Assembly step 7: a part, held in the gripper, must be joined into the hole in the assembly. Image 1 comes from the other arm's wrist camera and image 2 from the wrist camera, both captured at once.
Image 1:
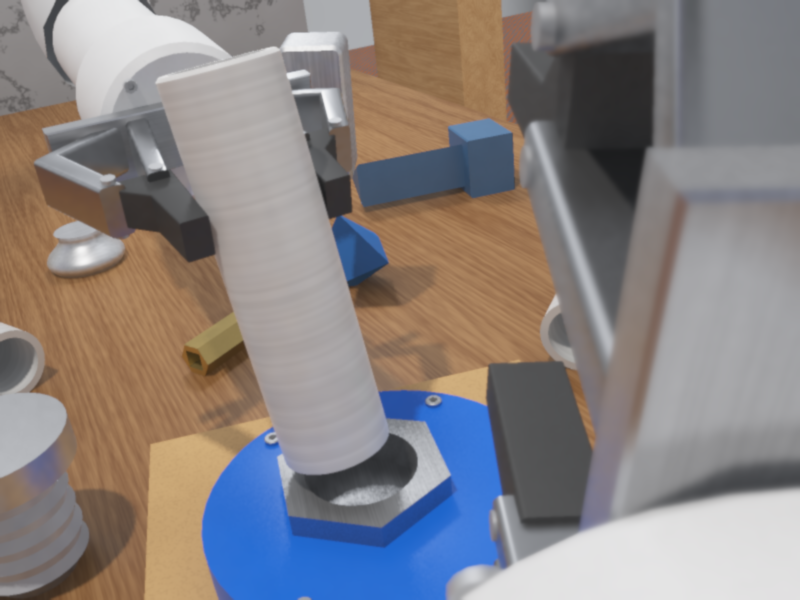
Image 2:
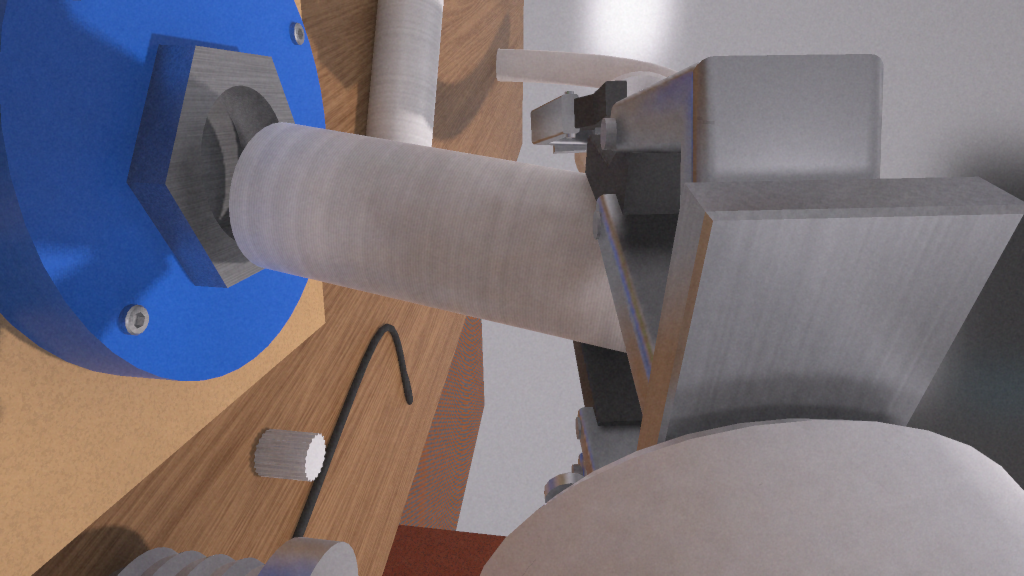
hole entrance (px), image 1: (361, 465)
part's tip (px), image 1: (336, 442)
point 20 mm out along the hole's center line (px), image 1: (353, 418)
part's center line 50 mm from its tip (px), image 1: (295, 311)
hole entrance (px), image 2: (250, 167)
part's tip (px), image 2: (281, 197)
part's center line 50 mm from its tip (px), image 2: (466, 234)
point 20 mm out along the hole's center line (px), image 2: (325, 170)
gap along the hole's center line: 9.4 mm
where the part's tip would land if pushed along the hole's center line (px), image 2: (246, 195)
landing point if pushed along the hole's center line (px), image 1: (340, 464)
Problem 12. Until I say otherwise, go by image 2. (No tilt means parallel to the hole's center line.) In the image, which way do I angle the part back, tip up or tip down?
Tip down
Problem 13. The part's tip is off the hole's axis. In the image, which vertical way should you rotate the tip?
Down
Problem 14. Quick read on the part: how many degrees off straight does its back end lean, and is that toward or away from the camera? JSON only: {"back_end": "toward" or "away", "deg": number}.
{"back_end": "toward", "deg": 8}
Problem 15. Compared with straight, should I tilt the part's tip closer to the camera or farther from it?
Closer to the camera.
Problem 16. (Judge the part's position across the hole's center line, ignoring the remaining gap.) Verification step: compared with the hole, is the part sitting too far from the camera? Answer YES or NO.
NO
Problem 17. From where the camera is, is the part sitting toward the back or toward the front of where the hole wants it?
front
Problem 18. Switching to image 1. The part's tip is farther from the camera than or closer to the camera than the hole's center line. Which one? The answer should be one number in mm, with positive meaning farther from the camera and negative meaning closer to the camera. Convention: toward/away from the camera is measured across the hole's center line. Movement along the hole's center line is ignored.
2.7
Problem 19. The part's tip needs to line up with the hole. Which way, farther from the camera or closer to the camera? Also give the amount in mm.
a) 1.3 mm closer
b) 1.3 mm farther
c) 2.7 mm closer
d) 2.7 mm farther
c
